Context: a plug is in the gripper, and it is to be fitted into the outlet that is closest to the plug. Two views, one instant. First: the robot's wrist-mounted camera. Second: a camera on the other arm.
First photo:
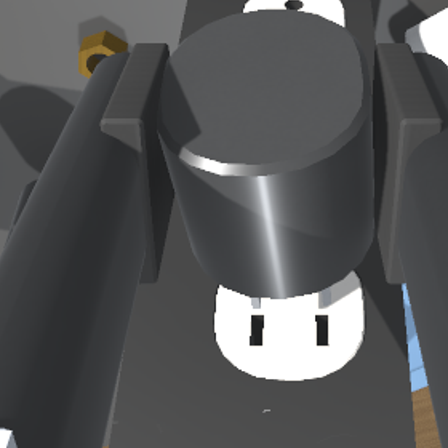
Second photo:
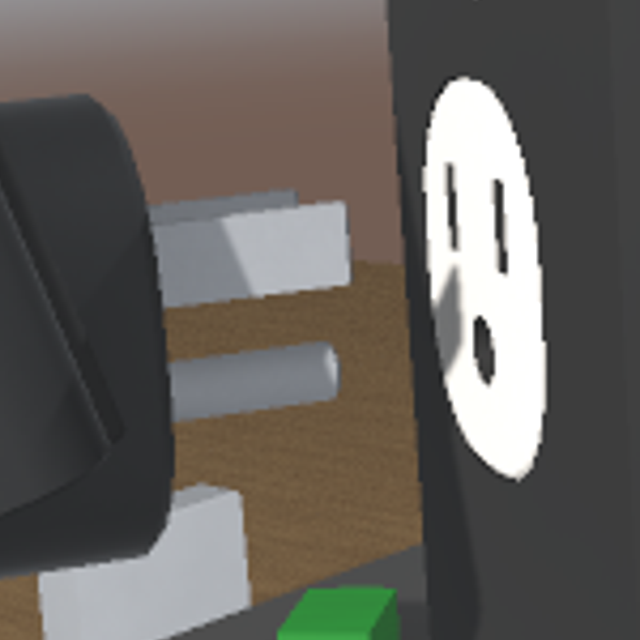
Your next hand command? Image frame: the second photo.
Tilt the plug's rear end 4 deg away from the camera, pivoting on its tip. Then push it straight in.

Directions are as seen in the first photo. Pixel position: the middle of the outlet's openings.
[289, 308]

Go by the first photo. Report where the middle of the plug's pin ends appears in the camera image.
[291, 271]

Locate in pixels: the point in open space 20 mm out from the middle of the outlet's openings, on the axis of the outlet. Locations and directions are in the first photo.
[288, 247]

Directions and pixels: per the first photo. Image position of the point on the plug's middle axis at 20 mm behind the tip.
[280, 202]

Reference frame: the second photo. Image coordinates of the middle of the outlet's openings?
[479, 279]

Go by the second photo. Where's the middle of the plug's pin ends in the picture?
[328, 297]

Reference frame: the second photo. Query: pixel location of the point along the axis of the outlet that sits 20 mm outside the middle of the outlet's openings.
[237, 309]

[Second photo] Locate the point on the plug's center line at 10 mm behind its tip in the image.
[208, 313]

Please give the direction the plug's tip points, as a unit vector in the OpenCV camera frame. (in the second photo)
[0.96, -0.14, 0.23]

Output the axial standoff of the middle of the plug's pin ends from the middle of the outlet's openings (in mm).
12.4

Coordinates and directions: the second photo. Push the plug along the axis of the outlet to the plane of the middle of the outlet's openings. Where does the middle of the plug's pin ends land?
[477, 279]

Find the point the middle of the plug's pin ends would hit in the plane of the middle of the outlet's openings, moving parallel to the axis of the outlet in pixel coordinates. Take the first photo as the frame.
[292, 308]
